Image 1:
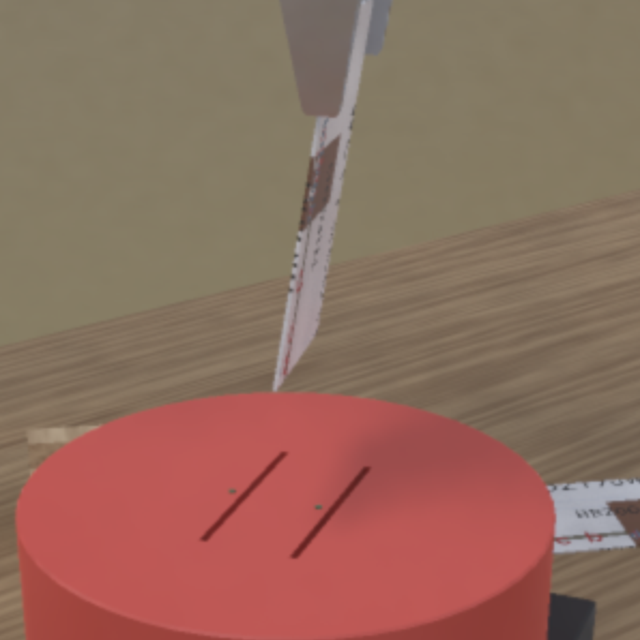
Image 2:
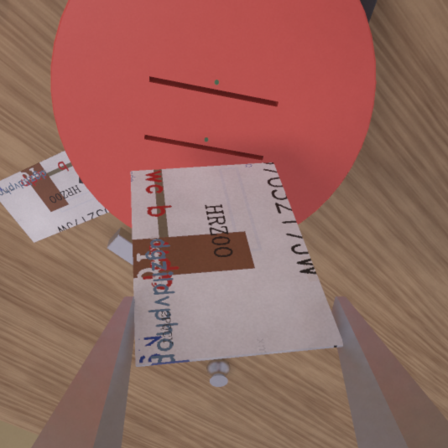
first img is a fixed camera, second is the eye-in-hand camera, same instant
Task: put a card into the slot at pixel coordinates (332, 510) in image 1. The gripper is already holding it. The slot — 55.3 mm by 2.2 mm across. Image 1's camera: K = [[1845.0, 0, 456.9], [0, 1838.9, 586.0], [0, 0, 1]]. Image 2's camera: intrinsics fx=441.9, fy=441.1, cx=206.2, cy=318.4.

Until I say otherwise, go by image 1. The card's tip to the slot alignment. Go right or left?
right
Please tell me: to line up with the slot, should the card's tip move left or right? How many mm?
right, 9 mm
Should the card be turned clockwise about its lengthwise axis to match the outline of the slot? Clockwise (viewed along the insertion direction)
yes
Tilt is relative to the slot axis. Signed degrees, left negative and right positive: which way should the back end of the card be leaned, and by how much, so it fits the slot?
-8.8°
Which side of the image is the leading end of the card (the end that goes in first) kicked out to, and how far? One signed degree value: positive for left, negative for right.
8.8°
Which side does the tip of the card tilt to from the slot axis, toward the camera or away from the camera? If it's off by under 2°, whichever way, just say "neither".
toward
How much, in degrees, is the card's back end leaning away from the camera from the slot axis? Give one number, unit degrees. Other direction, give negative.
5.5
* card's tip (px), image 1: (296, 360)
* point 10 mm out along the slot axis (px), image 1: (332, 475)
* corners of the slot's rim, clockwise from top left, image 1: (364, 466), (371, 467), (297, 558), (289, 557)
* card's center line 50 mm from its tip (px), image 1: (329, 161)
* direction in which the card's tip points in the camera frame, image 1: [-0.19, 0.90, 0.39]
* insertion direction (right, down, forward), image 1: [-0.04, 0.87, 0.50]
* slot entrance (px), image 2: (204, 147)
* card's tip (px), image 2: (202, 167)
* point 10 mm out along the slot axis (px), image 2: (204, 156)
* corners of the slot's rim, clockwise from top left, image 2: (145, 134), (263, 155), (262, 160), (144, 139)
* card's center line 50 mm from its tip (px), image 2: (221, 259)
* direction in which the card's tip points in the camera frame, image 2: [-0.12, -0.78, 0.62]
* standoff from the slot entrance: 41 mm
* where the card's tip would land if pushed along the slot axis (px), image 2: (203, 126)
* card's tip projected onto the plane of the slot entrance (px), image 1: (295, 507)
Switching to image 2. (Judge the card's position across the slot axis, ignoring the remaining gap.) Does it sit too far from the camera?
No.
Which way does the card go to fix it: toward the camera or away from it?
Away from the camera, 9 mm.
